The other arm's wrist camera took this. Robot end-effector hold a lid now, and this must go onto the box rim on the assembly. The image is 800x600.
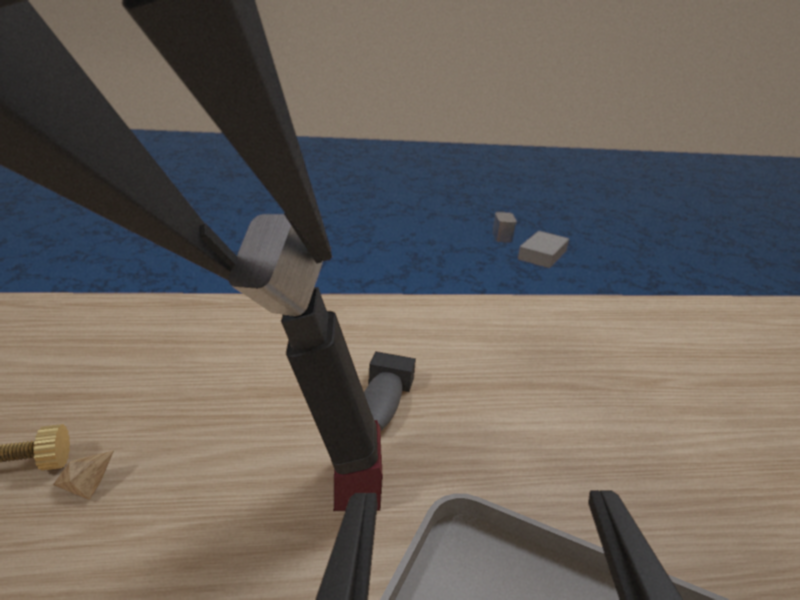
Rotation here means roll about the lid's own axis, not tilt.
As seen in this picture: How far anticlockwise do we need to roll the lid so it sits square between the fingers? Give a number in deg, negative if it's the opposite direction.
27
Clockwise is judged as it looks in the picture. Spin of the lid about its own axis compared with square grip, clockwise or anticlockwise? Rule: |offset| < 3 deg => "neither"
clockwise
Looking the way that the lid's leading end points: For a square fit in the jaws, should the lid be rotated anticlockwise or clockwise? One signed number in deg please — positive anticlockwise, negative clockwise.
27
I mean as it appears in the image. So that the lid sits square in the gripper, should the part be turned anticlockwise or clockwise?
anticlockwise
